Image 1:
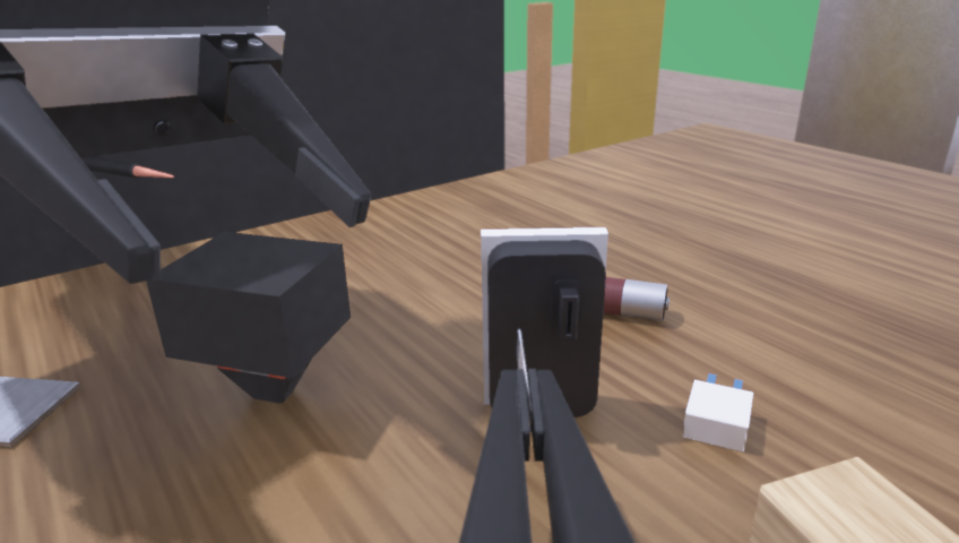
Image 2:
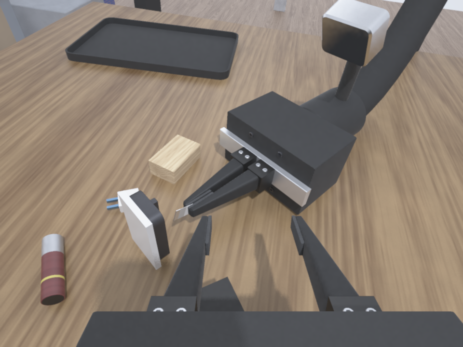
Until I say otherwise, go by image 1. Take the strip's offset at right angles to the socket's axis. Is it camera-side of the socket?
No.
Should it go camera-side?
Yes.
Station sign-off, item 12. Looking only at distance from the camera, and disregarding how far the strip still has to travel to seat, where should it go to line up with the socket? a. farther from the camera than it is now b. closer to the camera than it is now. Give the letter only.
b
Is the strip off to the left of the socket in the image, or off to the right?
It's off to the left.
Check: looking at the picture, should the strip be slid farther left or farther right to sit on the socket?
Farther right
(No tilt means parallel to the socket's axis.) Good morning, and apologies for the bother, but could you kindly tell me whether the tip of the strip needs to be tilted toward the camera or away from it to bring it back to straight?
Away
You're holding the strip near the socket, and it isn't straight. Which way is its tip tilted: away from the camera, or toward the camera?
toward
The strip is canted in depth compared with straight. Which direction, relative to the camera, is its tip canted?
Toward the camera
